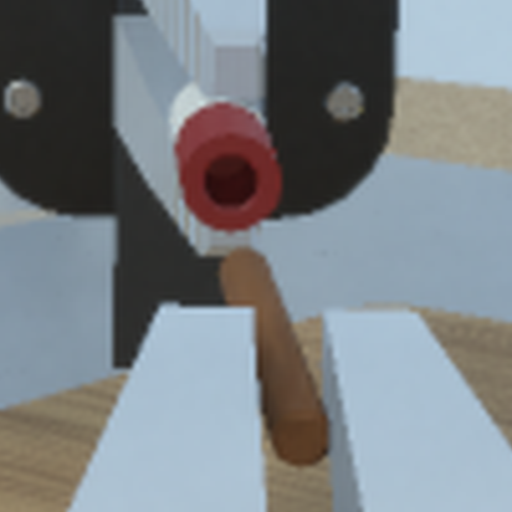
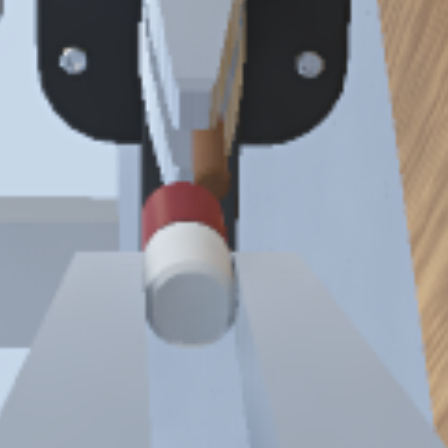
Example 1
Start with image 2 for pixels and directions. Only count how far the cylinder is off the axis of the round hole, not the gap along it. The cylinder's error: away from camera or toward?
Away from the camera.
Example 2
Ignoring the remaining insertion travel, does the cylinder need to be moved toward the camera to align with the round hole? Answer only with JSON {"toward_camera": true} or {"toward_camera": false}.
{"toward_camera": true}
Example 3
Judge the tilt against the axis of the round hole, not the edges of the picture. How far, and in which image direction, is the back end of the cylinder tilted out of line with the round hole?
2° to the right
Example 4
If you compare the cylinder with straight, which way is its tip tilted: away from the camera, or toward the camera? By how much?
Toward the camera, 3 degrees
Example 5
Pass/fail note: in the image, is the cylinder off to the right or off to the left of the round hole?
Off to the right
